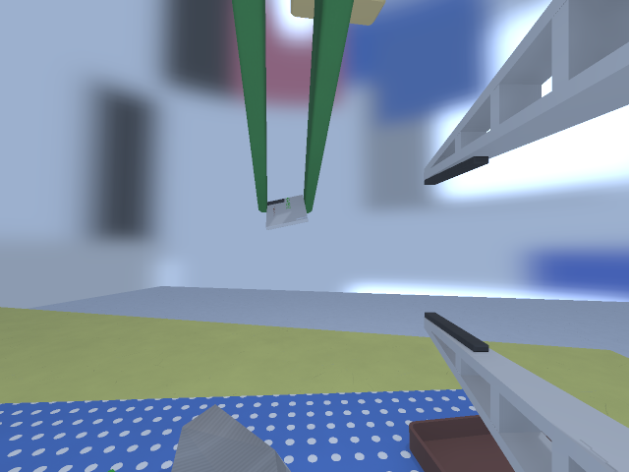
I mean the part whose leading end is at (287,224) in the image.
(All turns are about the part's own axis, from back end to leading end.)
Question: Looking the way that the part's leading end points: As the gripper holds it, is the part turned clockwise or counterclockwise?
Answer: Clockwise

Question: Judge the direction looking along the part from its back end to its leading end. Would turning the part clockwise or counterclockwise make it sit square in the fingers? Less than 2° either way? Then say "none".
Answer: Counterclockwise
